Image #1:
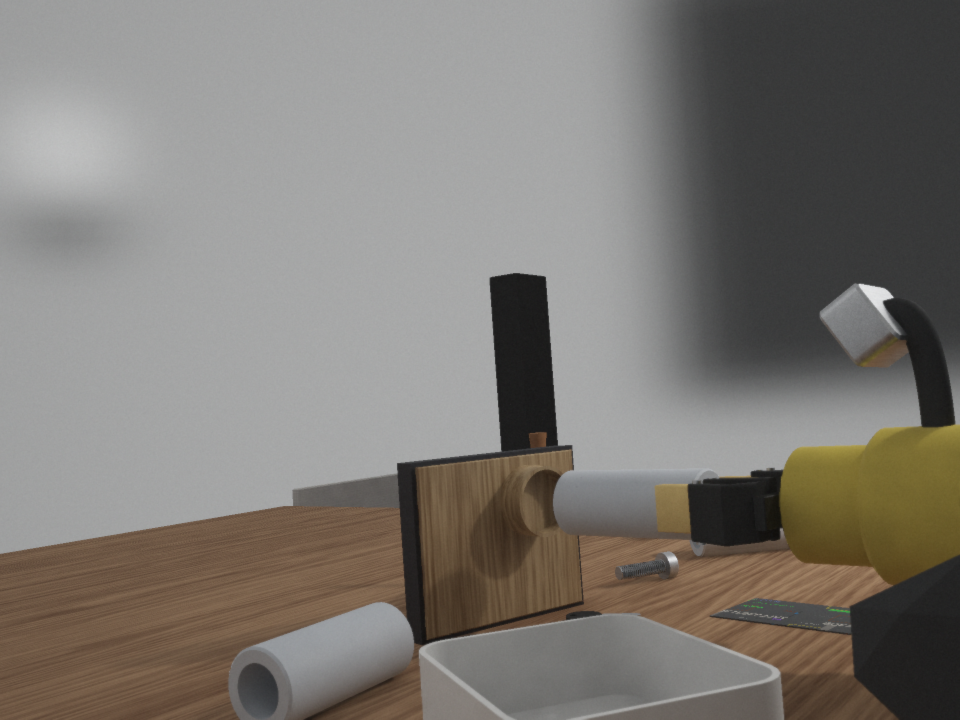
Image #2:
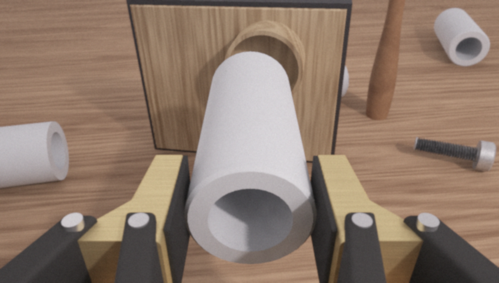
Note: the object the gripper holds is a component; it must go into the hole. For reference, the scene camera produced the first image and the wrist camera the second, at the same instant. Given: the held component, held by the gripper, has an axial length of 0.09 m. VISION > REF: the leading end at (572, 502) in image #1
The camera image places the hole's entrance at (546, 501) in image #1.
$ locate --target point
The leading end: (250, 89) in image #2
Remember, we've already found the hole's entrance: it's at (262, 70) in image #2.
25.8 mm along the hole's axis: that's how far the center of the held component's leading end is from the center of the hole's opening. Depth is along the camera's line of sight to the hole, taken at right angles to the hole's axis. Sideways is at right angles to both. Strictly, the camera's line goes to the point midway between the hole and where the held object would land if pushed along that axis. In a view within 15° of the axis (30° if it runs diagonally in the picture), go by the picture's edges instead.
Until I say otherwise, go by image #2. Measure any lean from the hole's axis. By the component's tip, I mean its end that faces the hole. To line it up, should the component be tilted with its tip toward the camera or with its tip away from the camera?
Tilt it 4° with its tip toward the camera.
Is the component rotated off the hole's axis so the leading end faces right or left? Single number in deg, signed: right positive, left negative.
-9
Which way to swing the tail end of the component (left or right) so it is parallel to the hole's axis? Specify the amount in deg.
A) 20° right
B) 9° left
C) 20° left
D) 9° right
B
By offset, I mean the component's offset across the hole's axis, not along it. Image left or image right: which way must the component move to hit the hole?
Image right
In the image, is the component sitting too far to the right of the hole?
No
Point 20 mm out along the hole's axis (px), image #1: (568, 502)
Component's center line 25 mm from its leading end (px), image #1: (607, 503)
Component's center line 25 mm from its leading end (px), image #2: (250, 113)
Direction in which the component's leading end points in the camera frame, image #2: [0.00, -0.54, 0.84]
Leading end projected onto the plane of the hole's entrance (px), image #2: (258, 69)
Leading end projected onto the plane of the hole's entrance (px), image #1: (544, 500)
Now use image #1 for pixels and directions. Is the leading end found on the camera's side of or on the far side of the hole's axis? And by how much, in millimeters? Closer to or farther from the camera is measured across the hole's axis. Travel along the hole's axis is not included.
2.1 mm to the camera's side
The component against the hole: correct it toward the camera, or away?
away
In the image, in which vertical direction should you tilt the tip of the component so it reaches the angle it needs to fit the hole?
Up
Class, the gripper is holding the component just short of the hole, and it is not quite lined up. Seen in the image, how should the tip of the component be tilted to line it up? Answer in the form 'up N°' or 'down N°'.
up 2°
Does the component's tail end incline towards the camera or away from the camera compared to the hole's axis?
Away
